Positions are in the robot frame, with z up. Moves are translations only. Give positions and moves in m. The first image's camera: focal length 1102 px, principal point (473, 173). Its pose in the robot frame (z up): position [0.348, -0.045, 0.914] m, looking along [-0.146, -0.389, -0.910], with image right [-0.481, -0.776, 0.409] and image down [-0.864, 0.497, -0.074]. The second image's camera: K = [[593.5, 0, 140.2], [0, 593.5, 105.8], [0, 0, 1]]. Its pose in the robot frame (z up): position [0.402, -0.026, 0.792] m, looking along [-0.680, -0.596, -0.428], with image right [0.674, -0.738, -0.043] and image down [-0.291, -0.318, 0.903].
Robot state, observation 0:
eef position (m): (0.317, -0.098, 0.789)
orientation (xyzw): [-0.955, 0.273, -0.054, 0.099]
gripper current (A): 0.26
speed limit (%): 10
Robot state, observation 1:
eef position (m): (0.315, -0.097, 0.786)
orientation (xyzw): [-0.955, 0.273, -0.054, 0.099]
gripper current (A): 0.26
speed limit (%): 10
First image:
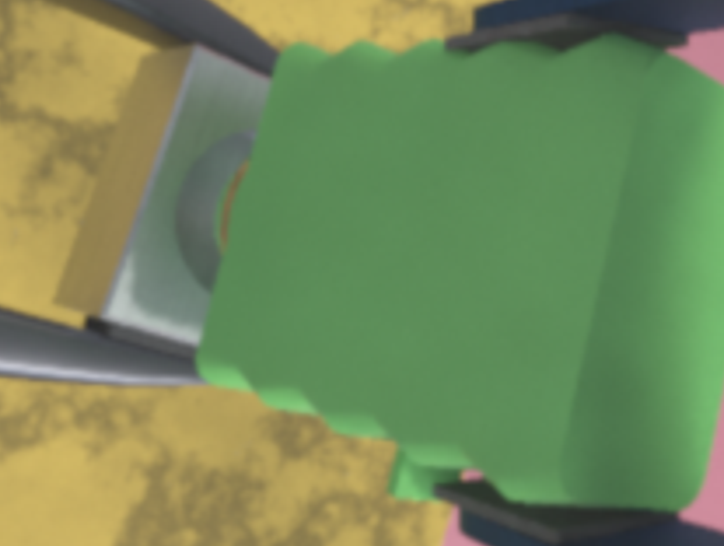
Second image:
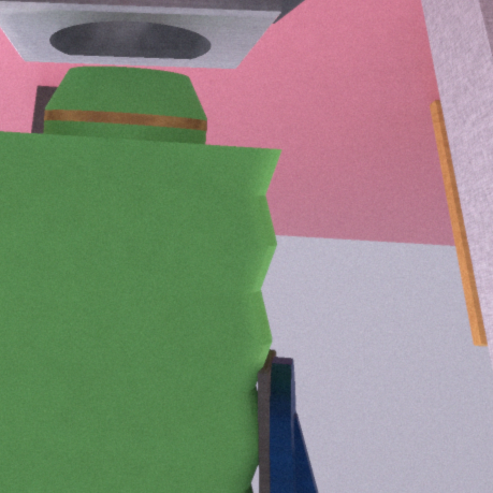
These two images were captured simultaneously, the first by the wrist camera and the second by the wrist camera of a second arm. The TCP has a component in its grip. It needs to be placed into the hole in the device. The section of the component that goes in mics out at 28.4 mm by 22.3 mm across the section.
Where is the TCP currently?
(0.315, -0.097, 0.786)
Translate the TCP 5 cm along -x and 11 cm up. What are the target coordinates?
(0.265, -0.097, 0.896)
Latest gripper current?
0.26 A
